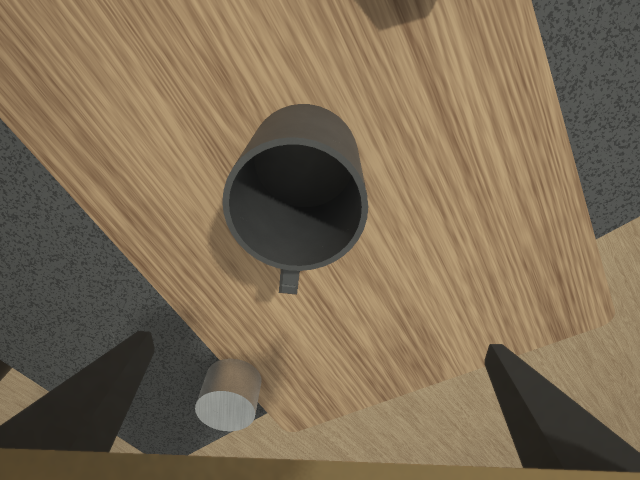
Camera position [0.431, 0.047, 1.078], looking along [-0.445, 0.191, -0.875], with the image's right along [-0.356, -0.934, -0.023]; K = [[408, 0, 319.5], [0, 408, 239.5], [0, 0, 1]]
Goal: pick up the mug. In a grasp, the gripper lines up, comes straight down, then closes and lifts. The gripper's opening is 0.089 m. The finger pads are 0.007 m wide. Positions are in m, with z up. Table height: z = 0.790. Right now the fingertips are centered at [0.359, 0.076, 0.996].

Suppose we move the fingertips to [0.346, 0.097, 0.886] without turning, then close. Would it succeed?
No

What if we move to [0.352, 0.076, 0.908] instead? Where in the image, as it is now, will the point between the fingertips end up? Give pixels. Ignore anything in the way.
[329, 222]

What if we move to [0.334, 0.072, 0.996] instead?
[366, 404]

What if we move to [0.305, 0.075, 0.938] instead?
[369, 338]

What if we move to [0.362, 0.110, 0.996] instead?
[202, 370]
